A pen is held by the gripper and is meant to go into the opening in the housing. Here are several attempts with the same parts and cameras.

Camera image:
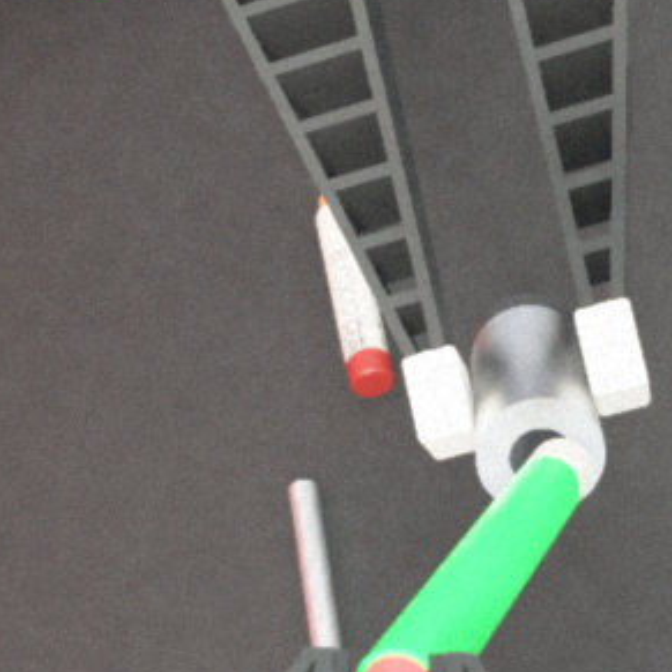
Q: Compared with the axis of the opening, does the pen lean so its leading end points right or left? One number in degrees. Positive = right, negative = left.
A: 13
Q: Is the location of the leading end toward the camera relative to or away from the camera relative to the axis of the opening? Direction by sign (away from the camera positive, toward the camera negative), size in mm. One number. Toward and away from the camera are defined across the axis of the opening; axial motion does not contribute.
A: -3
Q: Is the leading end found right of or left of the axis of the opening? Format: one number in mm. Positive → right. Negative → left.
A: 3
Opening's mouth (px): [540, 457]
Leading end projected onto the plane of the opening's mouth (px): [557, 437]

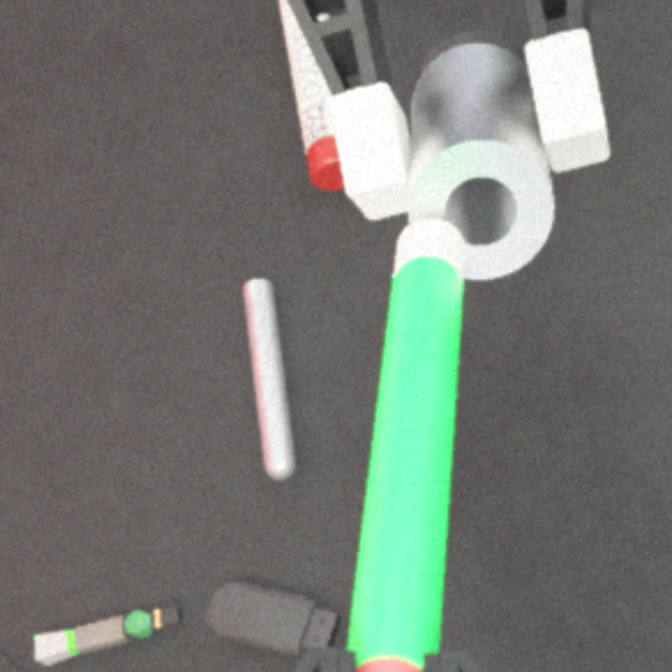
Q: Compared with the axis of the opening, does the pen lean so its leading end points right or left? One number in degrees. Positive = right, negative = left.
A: 3
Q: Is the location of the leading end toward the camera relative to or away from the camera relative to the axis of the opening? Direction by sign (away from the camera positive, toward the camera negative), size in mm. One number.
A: 5
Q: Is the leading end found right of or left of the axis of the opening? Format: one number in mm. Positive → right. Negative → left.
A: -8
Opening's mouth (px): [480, 211]
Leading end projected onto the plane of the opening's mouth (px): [431, 244]

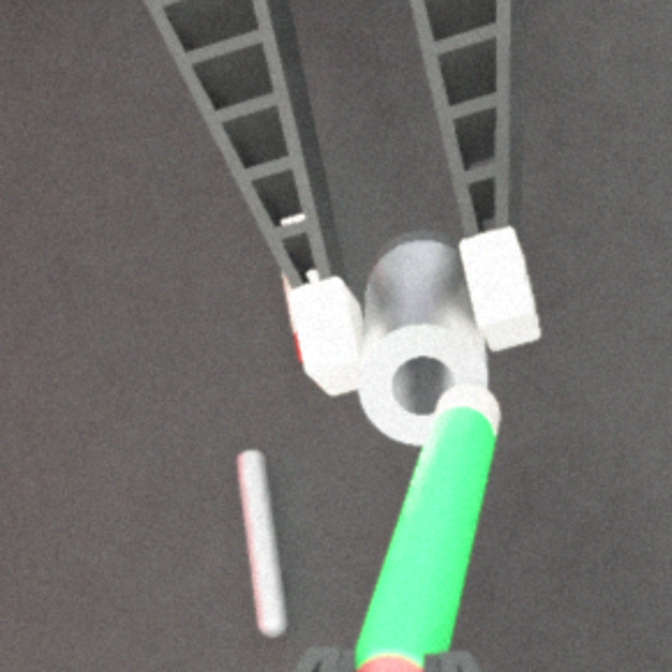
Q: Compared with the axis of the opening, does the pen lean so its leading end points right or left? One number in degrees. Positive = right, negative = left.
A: 6
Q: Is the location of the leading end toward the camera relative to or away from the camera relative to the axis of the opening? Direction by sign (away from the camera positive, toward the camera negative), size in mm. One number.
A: -1
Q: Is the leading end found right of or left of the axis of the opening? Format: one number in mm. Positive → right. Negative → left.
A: 7
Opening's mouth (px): [423, 386]
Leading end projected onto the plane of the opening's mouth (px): [466, 381]

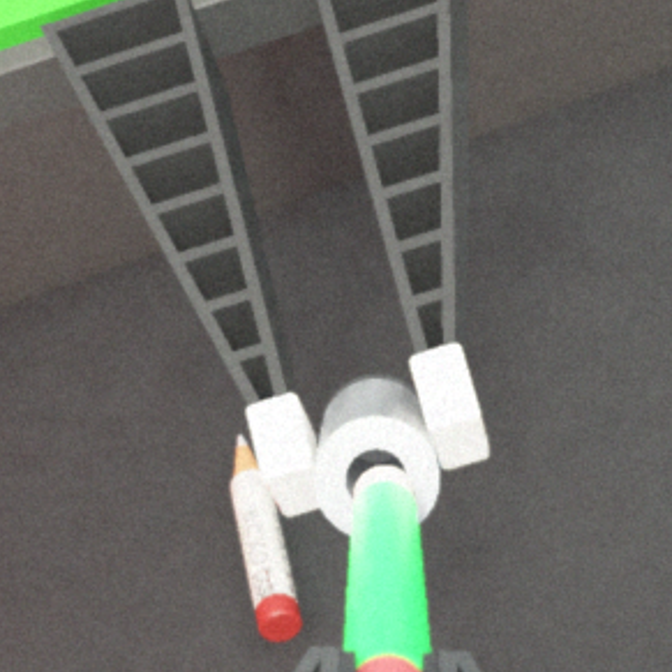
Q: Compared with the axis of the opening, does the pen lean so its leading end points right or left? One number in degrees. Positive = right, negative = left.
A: 0
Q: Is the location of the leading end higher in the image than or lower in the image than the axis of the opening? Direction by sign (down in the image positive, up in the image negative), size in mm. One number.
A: 0
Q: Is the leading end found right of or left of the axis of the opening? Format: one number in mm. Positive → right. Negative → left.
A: 1
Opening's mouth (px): [376, 479]
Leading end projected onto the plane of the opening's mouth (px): [384, 480]

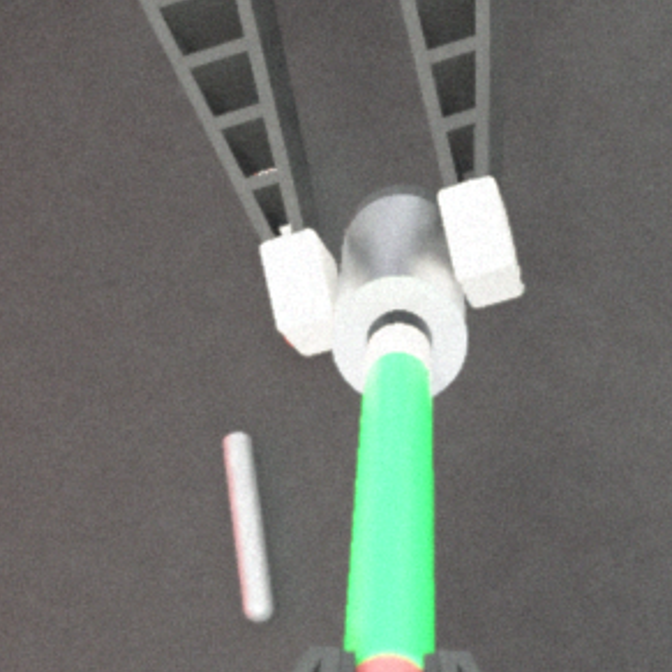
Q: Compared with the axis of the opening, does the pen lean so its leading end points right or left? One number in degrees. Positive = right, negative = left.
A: 0
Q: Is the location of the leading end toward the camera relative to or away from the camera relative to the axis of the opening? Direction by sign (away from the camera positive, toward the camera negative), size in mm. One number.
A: 0
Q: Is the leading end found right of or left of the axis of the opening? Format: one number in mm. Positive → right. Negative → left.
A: 0
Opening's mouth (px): [399, 341]
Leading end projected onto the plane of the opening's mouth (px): [399, 341]

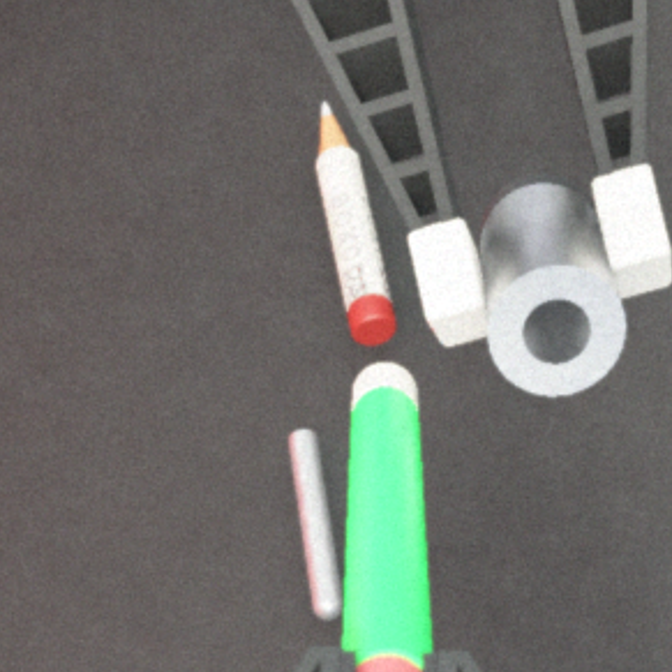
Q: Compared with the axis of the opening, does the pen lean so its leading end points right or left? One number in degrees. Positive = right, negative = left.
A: -2
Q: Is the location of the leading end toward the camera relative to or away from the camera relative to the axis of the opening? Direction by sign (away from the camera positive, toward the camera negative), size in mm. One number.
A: 7
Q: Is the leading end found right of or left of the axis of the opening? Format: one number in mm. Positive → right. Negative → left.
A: -29
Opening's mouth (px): [556, 332]
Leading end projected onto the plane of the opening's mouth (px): [385, 387]

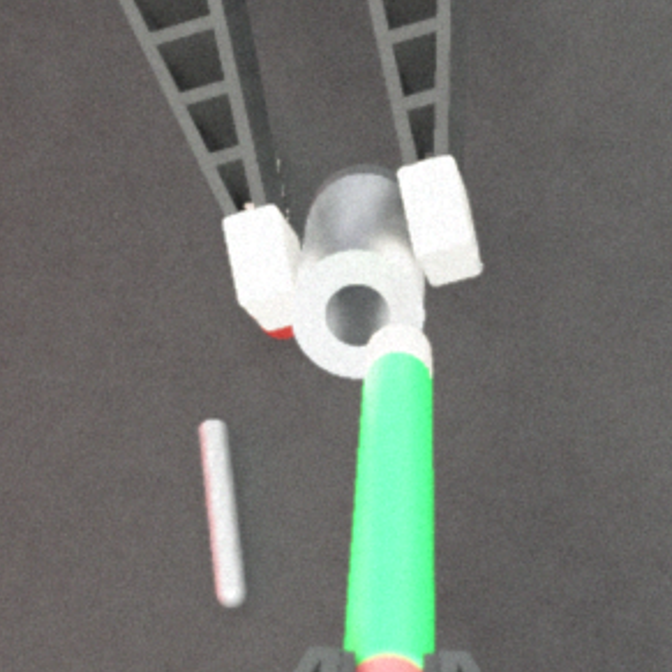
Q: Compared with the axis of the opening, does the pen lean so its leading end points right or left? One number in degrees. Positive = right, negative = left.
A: 0
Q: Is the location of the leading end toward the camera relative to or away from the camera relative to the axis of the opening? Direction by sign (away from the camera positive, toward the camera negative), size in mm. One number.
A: 1
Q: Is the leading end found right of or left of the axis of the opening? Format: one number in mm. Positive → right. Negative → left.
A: 7
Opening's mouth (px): [357, 315]
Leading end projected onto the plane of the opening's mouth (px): [399, 326]
